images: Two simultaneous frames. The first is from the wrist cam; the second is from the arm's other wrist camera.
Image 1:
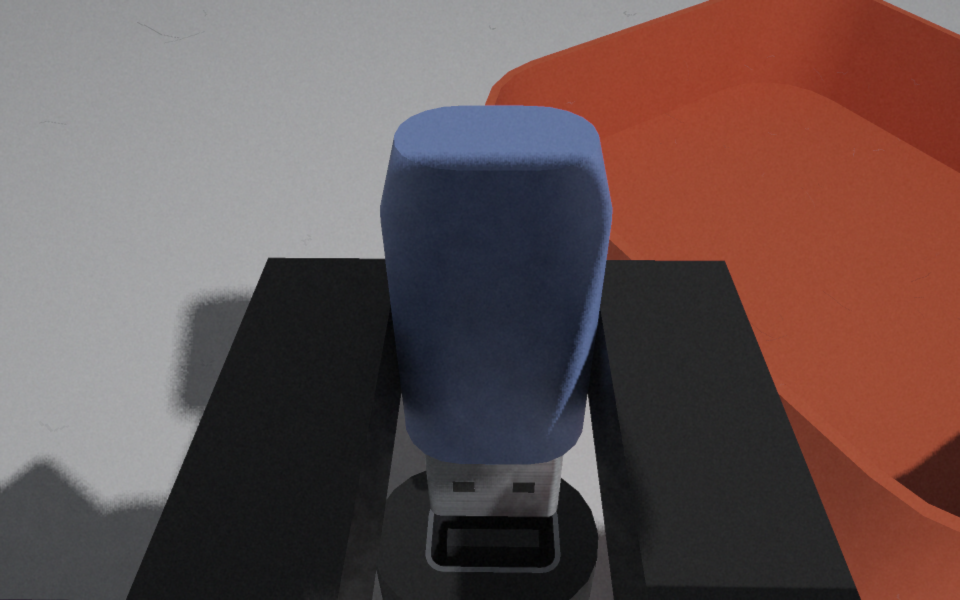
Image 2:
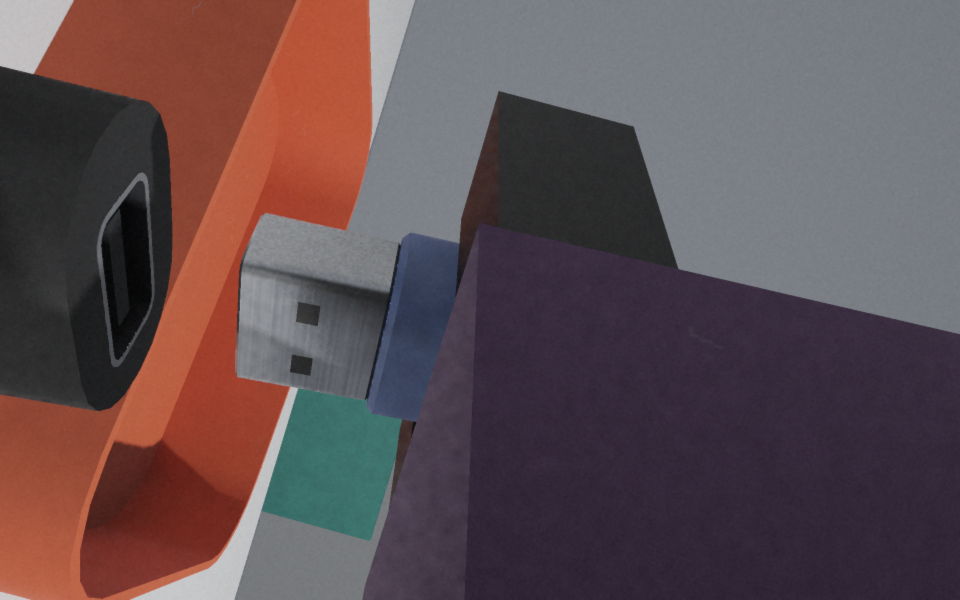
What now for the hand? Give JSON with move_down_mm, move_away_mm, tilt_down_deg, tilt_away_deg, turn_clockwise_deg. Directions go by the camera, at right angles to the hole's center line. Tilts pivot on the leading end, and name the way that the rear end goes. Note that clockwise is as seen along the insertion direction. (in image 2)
{"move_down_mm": 0.0, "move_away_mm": -0.1, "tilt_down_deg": 0, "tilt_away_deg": 0, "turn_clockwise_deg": 0}
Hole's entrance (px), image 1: (493, 534)
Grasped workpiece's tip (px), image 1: (493, 486)
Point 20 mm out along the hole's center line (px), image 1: (493, 430)
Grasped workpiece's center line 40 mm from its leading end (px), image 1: (496, 176)
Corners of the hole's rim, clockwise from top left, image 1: (434, 503), (551, 504), (555, 568), (429, 566)
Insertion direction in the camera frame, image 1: [0.00, 0.75, 0.66]
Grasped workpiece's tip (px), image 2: (248, 296)
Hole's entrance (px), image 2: (129, 272)
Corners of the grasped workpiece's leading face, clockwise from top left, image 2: (264, 205), (256, 323), (233, 382), (238, 262)
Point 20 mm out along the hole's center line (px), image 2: (364, 320)
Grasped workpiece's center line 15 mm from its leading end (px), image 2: (418, 331)
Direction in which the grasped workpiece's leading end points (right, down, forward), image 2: [-0.97, -0.20, -0.16]
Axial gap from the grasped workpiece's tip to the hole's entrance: 10 mm
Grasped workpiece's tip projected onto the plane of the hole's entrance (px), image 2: (129, 272)
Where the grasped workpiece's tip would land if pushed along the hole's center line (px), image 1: (493, 533)

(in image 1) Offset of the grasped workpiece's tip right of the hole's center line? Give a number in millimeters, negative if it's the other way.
0
